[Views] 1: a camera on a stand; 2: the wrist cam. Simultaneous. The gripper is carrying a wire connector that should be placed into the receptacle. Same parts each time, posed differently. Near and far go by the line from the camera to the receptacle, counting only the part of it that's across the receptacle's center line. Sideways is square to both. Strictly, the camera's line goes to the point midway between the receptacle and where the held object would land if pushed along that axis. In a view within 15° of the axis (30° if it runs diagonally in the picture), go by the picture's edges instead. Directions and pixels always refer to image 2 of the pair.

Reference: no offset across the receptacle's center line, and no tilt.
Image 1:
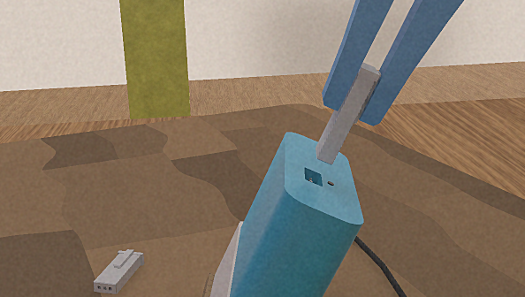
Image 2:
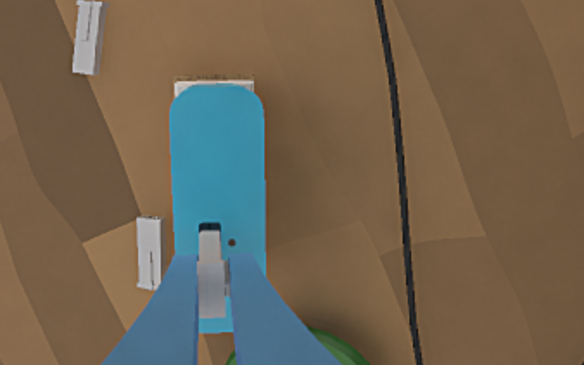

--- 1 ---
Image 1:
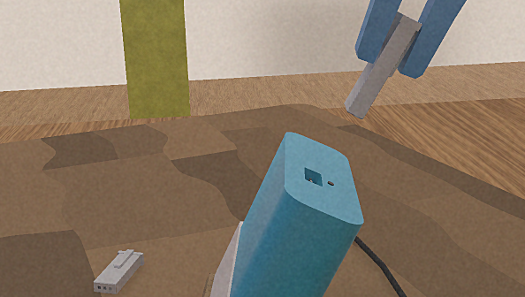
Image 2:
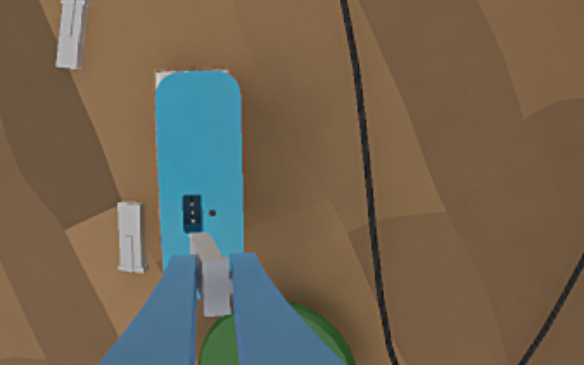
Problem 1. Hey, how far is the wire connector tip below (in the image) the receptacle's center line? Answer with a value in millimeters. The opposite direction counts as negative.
5
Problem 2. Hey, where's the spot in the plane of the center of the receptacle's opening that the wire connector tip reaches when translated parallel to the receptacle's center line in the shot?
(196, 230)

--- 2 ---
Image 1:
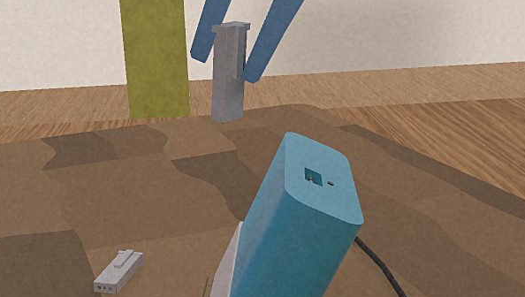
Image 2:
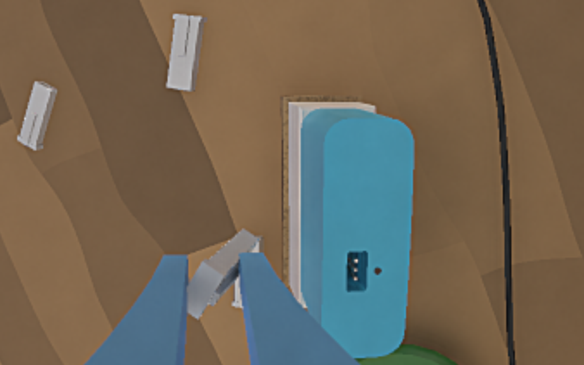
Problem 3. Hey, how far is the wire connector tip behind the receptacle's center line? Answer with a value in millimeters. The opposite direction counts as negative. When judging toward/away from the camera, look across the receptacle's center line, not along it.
-20
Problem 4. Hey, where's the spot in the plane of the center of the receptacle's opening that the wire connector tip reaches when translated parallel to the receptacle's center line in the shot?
(240, 245)

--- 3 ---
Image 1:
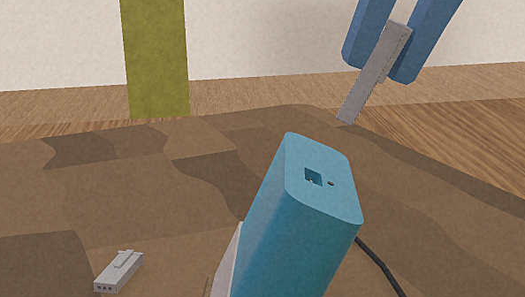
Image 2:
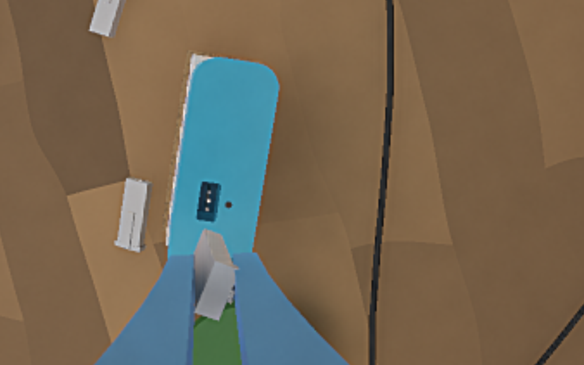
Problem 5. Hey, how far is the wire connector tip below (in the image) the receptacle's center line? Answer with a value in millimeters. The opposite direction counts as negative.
8
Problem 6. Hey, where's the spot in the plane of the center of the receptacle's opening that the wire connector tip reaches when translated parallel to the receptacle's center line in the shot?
(202, 228)

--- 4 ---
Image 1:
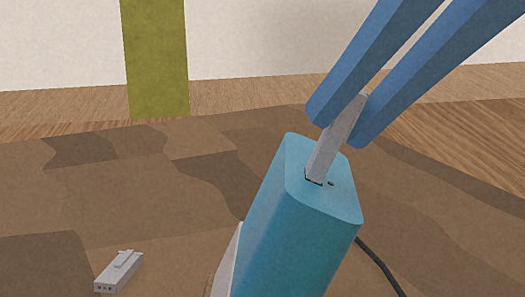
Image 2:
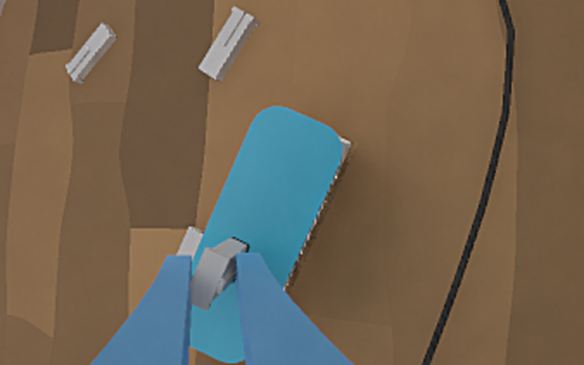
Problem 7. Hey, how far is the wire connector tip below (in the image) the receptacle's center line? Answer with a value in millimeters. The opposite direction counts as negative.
0
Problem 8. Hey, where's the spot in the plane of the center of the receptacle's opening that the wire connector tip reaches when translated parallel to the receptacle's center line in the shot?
(230, 259)

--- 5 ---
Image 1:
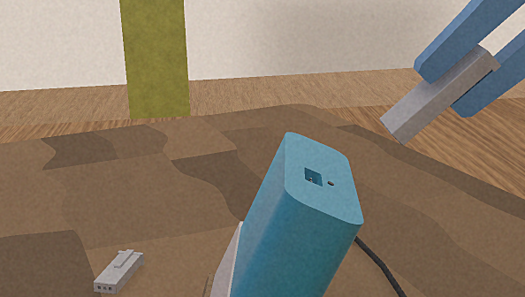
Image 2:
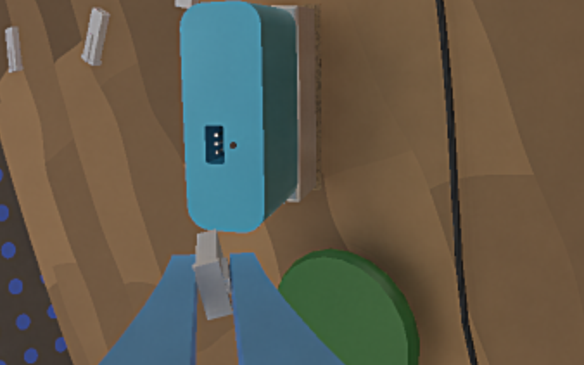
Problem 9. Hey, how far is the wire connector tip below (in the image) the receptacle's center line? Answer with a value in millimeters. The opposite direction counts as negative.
22
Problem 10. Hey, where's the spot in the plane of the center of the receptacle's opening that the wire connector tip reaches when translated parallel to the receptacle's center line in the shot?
(244, 222)
